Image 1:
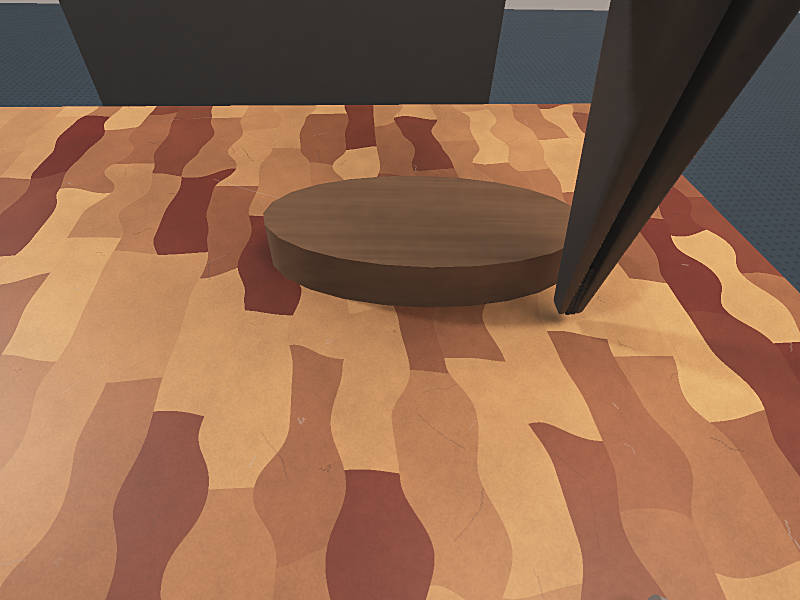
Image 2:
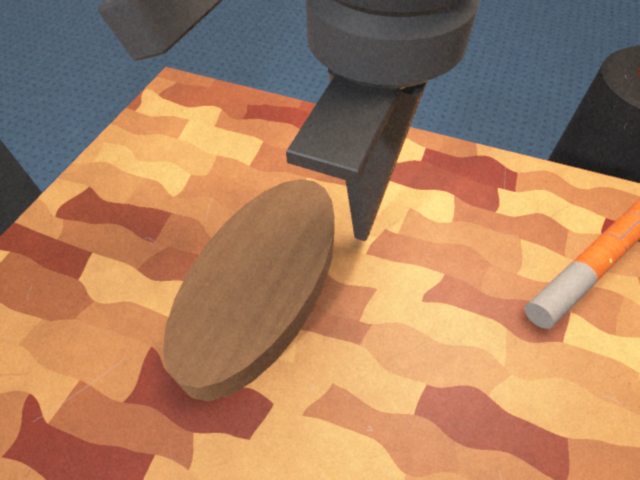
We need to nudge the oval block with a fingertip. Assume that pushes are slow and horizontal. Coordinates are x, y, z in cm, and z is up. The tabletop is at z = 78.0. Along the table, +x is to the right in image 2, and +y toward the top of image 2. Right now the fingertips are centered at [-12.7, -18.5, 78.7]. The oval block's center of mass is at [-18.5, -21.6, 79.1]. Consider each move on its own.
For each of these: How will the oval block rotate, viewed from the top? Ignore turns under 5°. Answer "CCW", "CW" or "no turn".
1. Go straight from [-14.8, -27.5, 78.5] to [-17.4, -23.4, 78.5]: no turn
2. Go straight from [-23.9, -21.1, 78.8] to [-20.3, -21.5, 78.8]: no turn
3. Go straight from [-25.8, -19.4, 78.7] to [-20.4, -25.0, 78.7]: CCW
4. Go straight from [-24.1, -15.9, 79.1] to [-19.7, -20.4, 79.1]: no turn
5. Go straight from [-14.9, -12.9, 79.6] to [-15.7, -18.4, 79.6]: CW
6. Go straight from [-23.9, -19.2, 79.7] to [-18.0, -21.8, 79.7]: no turn
